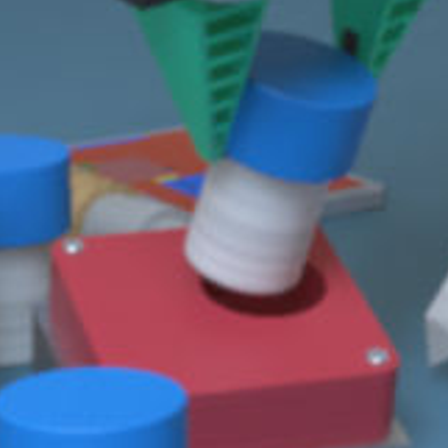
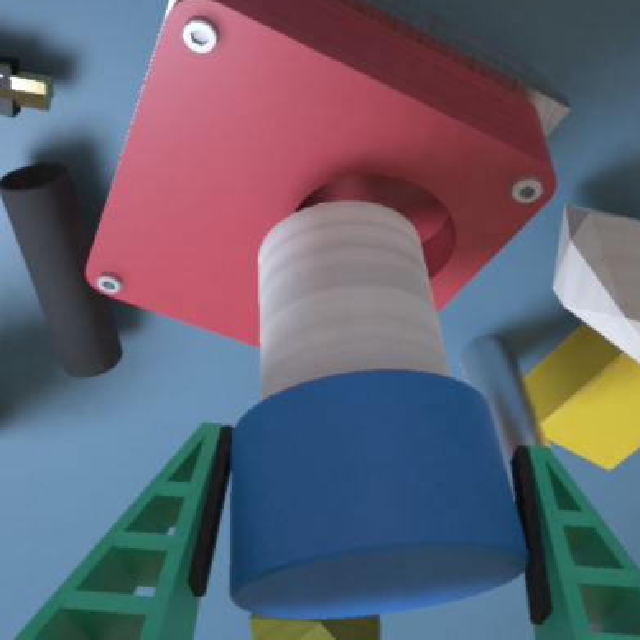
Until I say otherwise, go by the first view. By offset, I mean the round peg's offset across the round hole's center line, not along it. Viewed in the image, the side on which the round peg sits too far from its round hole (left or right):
Left
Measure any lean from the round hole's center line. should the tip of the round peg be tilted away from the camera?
yes
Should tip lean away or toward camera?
away
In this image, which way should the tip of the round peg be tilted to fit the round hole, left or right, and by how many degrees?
Right, 11 degrees
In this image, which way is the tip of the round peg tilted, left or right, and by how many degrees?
Left, 11 degrees
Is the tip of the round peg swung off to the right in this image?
No.
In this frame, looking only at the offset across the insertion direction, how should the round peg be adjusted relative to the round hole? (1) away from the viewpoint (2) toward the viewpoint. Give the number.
1
